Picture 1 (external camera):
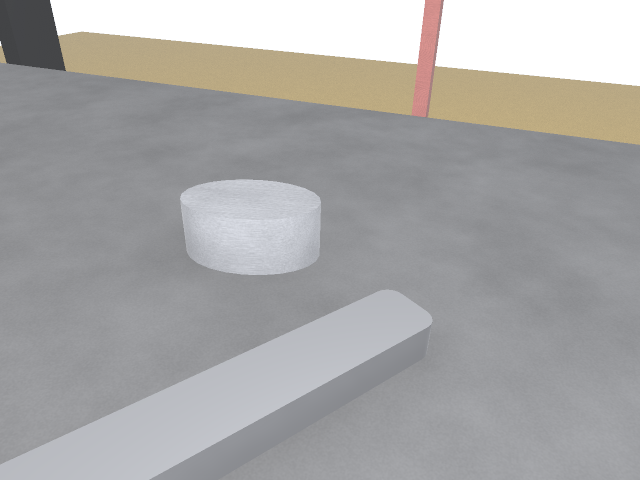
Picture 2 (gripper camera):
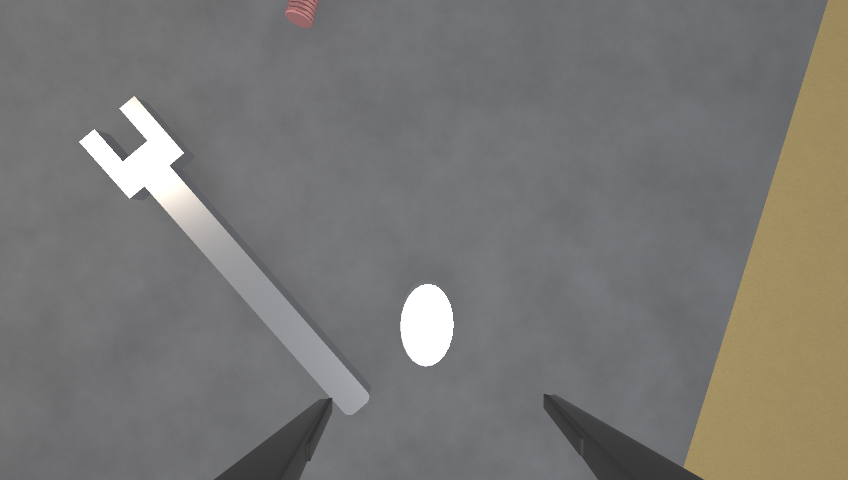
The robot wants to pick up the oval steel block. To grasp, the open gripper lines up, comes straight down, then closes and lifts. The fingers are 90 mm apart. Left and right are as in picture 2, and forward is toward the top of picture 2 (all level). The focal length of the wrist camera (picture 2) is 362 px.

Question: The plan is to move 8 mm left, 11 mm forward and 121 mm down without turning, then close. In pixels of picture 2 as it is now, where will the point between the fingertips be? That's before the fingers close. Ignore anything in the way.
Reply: [416, 315]

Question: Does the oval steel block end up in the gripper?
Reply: Yes
